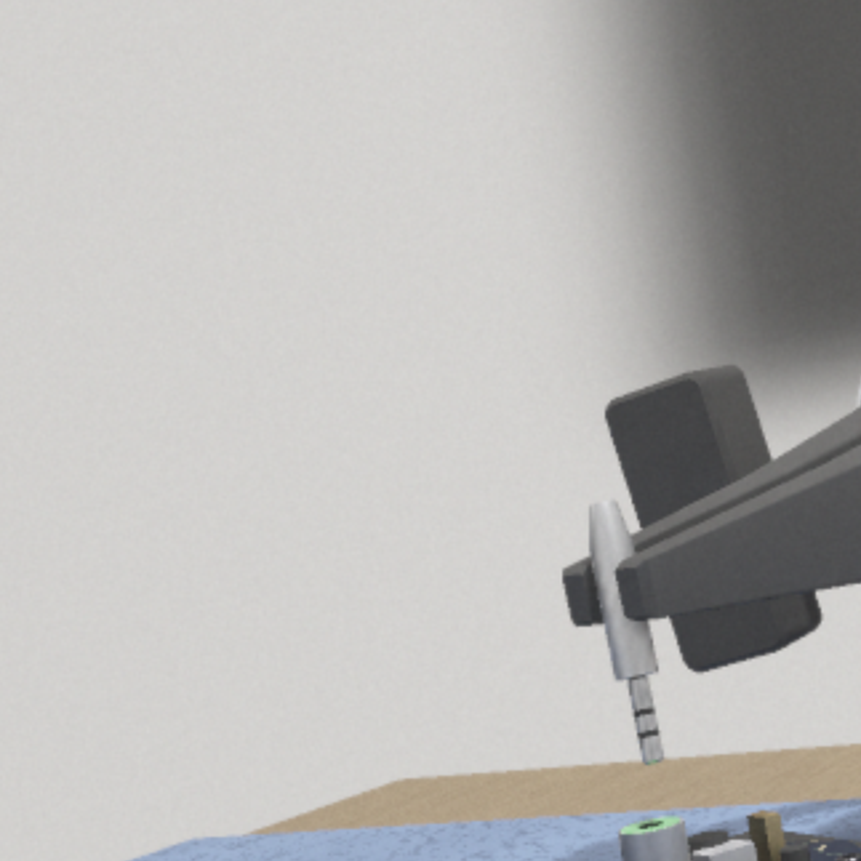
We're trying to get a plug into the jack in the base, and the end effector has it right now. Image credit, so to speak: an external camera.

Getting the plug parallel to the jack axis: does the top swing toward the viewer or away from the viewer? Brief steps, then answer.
If it were straight, the plug would be seen about 81° from end-on
It's seen about 90° from end-on
Its top leans 90 - 81 = 9° away from the viewer, so its tip points toward the viewer
Answer: Toward
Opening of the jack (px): [650, 825]
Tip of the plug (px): [654, 763]
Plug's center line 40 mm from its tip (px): [605, 519]
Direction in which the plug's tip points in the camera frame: [0.22, 0.96, -0.19]
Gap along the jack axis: 9.5 mm
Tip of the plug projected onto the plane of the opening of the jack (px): [664, 823]
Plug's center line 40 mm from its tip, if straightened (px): [613, 515]
